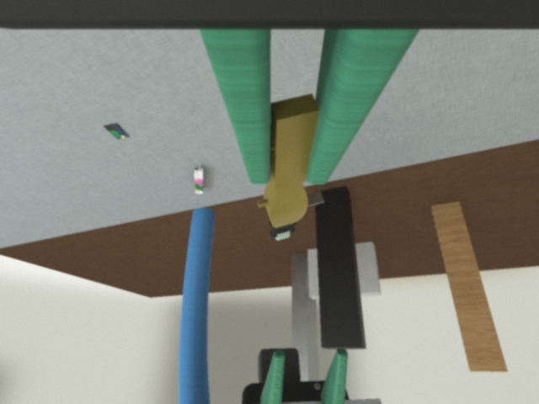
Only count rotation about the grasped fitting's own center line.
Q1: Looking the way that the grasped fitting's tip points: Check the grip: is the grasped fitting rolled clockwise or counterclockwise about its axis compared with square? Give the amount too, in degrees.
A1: Counterclockwise, 17°

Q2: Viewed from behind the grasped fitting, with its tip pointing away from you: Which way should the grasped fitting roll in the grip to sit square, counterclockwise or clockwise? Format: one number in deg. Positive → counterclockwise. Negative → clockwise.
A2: -17

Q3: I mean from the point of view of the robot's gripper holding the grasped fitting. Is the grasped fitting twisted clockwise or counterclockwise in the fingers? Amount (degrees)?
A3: Counterclockwise, 17°
